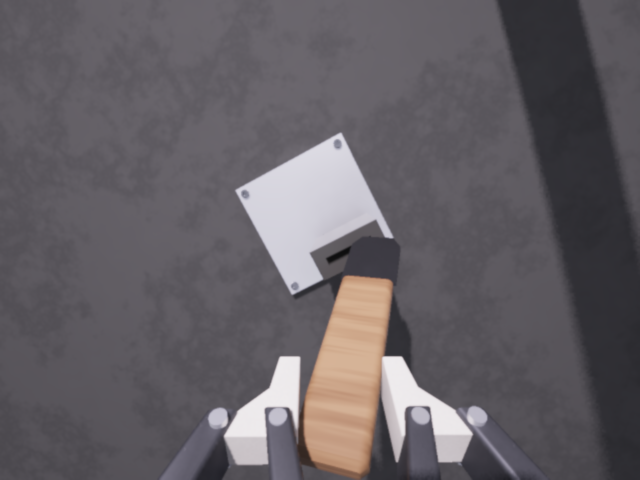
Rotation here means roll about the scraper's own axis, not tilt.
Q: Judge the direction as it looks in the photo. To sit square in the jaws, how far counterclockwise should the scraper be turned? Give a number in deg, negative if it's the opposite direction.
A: -8.4

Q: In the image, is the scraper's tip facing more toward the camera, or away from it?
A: Away
